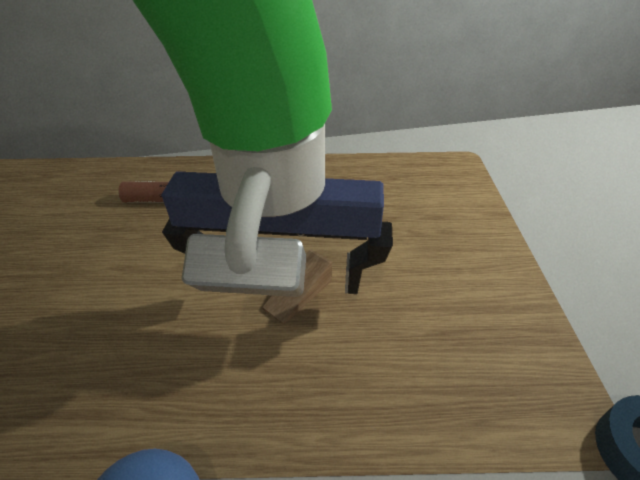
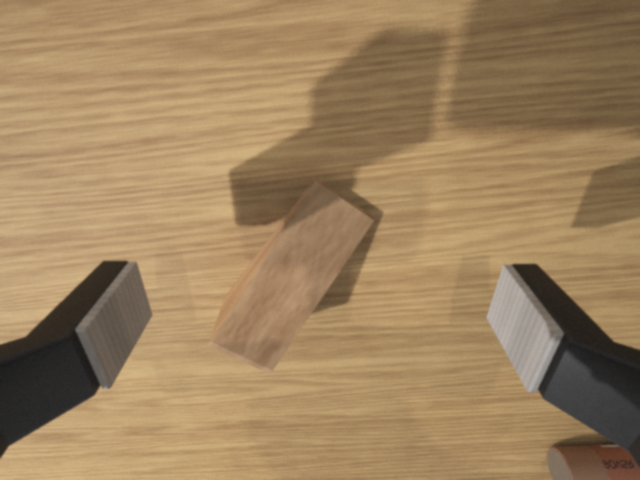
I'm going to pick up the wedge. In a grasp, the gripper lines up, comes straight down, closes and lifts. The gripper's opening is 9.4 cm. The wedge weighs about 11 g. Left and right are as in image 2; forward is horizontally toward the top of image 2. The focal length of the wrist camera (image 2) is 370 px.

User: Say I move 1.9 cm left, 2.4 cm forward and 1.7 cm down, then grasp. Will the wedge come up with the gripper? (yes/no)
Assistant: no

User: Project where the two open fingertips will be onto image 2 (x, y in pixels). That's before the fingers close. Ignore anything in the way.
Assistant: (80, 179) and (420, 182)

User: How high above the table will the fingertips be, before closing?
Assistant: 1.1 cm

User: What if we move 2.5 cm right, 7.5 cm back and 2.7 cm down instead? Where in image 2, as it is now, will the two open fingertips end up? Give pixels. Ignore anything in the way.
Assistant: (270, 385) and (486, 387)

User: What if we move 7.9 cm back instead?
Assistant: (195, 452) and (443, 454)

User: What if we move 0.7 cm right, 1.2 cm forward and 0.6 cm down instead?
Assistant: (170, 239) and (522, 242)

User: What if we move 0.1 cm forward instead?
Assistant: (144, 284) and (495, 287)

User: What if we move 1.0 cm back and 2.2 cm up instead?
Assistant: (117, 384) and (521, 387)
